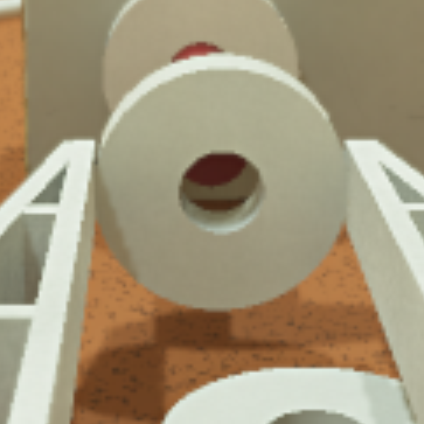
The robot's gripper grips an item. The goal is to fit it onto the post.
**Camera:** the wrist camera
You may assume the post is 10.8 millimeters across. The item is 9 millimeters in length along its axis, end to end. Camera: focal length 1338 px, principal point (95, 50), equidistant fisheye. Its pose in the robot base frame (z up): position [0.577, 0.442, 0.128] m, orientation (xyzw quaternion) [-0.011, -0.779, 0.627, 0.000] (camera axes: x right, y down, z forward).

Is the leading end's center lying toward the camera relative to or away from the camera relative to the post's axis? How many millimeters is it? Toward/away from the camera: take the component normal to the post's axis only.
3.0 mm away
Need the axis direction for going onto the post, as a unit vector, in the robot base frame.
[-0.06, -1.00, 0.00]
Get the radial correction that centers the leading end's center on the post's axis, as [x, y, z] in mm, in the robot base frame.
[1.0, -0.1, 2.8]
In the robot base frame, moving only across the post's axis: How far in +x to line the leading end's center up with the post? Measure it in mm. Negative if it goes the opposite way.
1.0
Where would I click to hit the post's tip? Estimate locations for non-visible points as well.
(211, 150)
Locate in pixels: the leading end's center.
(219, 173)
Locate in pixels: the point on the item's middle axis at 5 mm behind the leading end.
(220, 184)
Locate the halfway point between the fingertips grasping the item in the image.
(220, 178)
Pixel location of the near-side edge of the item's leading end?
(202, 55)
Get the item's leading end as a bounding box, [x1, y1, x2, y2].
[97, 54, 339, 285]
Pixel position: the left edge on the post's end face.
(173, 155)
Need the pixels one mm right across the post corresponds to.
7.1
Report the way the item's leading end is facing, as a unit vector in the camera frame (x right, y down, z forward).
[0.04, -0.21, 0.98]
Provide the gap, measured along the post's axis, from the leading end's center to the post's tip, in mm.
1.8
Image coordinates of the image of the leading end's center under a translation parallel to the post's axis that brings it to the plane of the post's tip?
(218, 169)
